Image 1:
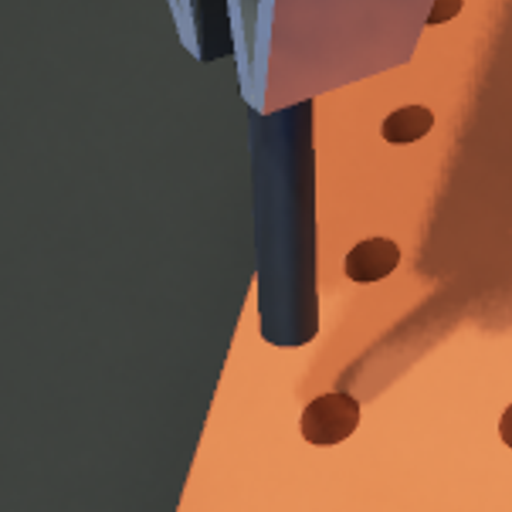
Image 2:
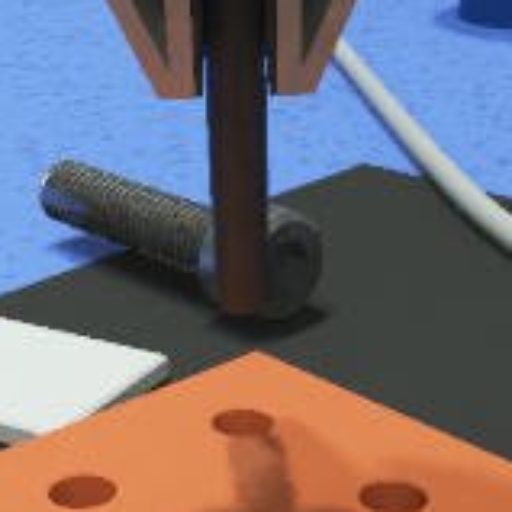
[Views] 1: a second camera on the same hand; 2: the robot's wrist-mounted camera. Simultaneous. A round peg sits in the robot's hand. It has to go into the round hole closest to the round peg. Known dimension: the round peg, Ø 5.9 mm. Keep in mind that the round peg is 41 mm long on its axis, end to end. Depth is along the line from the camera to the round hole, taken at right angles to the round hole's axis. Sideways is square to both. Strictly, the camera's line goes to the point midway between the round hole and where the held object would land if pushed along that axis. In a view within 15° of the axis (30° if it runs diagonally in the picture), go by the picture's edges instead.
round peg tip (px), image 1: (289, 331)
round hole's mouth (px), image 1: (328, 417)
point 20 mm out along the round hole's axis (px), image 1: (268, 299)
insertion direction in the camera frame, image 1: [0.31, 0.69, 0.65]
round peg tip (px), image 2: (242, 299)
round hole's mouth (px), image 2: (242, 421)
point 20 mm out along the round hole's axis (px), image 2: (242, 250)
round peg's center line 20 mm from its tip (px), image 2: (237, 147)
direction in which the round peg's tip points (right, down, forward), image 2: [0.03, 0.83, 0.56]
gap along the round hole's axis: 14.6 mm
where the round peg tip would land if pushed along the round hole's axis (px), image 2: (242, 423)
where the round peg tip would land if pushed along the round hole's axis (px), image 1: (331, 415)

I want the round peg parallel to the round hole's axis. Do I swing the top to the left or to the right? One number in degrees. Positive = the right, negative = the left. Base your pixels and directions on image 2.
1

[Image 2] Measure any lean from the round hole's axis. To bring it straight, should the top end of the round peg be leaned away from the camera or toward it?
Lean it 19 degrees away from the camera.

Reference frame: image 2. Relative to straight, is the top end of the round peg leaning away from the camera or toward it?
It leans 19 degrees toward the camera.
